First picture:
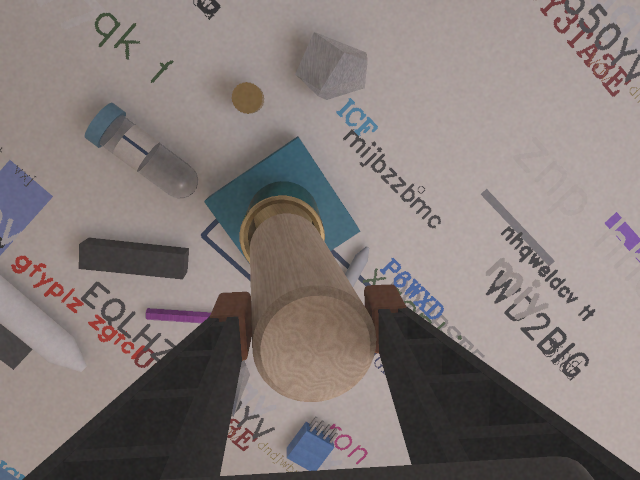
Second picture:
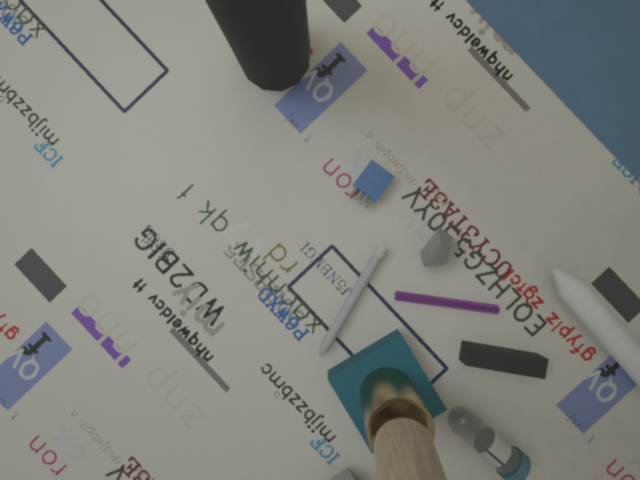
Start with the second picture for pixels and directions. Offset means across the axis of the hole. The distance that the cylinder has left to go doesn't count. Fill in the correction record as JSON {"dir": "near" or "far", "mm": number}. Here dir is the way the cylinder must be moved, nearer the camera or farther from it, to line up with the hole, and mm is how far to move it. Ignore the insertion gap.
{"dir": "far", "mm": 1.5}
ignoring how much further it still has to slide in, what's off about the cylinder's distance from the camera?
it's too close
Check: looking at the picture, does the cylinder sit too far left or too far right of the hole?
Too far left
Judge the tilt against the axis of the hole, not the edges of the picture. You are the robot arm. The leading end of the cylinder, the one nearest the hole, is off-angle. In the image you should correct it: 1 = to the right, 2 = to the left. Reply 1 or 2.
2
